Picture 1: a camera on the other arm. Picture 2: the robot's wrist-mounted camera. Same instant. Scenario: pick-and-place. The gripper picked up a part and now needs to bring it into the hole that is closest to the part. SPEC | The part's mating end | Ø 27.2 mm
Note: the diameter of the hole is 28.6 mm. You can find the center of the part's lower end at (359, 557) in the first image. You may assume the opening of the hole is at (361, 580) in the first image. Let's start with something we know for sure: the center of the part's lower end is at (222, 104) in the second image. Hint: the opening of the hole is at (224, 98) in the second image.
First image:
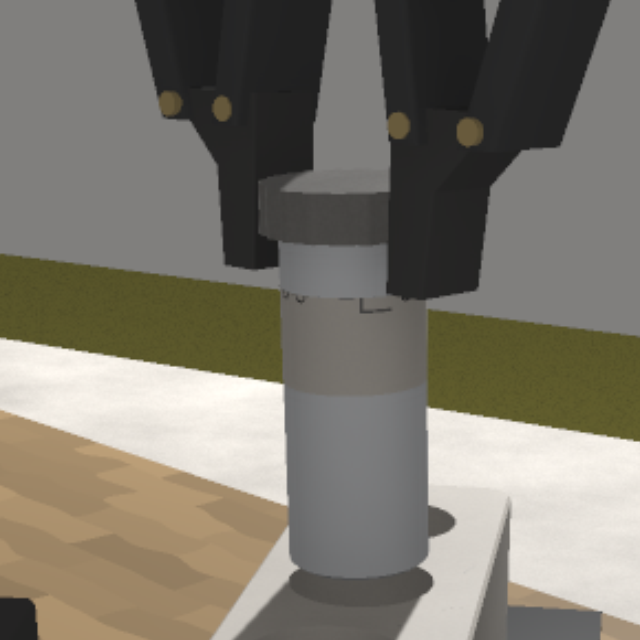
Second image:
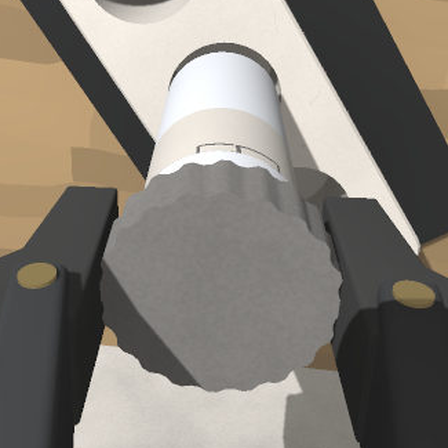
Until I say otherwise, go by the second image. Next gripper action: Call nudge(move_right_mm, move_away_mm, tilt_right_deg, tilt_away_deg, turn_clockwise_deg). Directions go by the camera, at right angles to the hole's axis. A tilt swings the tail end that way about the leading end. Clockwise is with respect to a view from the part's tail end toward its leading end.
nudge(0.5, 0.0, 1, -2, 0)
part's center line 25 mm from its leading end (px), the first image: (356, 434)
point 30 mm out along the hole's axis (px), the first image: (362, 433)
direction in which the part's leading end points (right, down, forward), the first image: [0.01, 0.96, 0.28]
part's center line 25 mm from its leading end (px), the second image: (221, 148)
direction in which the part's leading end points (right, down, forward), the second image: [0.08, -0.40, 0.91]
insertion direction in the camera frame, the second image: [0.07, -0.36, 0.93]
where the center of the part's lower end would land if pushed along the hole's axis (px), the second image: (222, 98)
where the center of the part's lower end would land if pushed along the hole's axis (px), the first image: (359, 580)
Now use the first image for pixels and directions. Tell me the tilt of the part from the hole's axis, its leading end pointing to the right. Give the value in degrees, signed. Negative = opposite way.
2
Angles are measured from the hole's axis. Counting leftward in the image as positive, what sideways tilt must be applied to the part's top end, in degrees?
-2°
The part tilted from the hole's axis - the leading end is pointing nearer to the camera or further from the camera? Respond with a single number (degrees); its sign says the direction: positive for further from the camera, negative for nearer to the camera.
1
